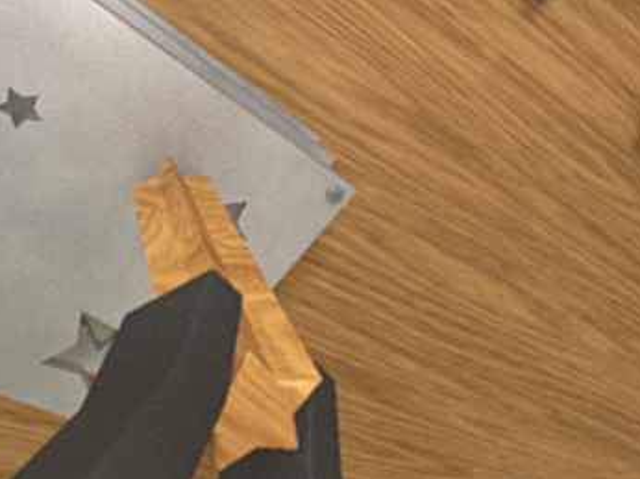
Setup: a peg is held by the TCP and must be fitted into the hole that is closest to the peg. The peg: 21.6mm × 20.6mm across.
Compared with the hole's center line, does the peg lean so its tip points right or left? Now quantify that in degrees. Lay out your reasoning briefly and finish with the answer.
Tip at (171, 191)
50 mm back along its center line: (197, 262)
If it were straight, that would be at (180, 285)
The difference has a component of 20.8 px right
At about 4.55 px/mm, that's 20.8 / 4.55 = 4.6 mm
Its rear end leans asin(4.6 / 50) = 5° that way, so its tip points left
Answer: 5° left
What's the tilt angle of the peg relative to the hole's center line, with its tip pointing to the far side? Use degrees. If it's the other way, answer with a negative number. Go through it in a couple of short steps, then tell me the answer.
Tip at (171, 191)
50 mm back along its center line: (197, 262)
If it were straight, that would be at (180, 285)
The difference has a component of 18.6 px to the near side
At about 3.7 px/mm, that's 18.6 / 3.7 = 5.0 mm
Its rear end leans asin(5.0 / 50) = 6° that way, so its tip points to the far side
Answer: 6
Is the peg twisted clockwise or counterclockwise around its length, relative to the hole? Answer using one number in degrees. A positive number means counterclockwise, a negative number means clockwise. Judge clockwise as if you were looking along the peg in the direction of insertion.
-14
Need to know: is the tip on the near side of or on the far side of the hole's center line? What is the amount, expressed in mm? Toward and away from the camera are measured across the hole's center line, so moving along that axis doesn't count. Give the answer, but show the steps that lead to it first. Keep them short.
Tip at (171, 191), hole at (215, 222)
Gap along the axis ≈ 3.3 mm
Pushed straight in, it lands at (171, 186)
Its miss has a component of 42.1 px to the near side
Scale that way ≈ 2.9 px/mm
Offset = 42.1 / 2.9 = 14.5 mm
Answer: 14.5 mm to the near side
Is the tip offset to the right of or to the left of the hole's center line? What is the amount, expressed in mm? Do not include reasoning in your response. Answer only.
11.5 mm left
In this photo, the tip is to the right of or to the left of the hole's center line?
left
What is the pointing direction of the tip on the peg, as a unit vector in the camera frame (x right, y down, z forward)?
[-0.36, -0.37, 0.85]
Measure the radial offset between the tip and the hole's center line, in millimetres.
18.5
